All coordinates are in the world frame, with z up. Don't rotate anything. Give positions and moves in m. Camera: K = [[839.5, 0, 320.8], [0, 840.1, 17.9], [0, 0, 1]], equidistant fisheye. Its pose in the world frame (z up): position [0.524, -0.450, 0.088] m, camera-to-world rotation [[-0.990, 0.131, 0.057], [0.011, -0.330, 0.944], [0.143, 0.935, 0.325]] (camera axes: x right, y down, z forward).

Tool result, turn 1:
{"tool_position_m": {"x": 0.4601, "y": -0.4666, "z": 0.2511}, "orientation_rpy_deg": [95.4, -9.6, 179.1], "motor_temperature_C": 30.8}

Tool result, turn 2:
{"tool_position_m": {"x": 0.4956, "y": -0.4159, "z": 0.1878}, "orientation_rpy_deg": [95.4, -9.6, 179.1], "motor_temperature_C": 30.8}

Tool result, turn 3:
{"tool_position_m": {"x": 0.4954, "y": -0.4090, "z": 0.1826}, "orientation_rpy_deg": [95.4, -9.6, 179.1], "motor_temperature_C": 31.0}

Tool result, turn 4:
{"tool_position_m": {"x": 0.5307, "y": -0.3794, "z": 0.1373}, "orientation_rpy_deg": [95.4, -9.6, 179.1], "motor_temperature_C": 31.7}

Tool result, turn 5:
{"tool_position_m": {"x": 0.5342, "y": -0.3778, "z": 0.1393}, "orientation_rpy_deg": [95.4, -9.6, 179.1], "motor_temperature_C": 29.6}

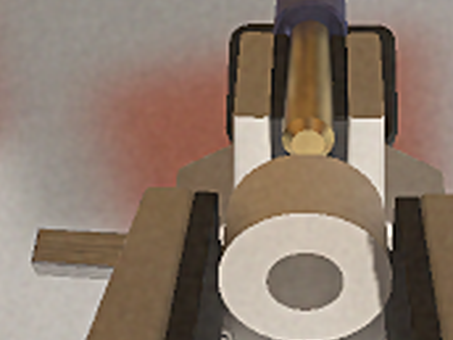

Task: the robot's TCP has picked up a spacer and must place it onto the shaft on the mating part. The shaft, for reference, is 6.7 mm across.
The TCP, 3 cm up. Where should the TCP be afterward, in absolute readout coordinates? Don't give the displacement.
{"x": 0.5342, "y": -0.3778, "z": 0.1693}
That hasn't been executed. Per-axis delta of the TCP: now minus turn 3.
{"x": 0.0388, "y": 0.0312, "z": -0.0433}
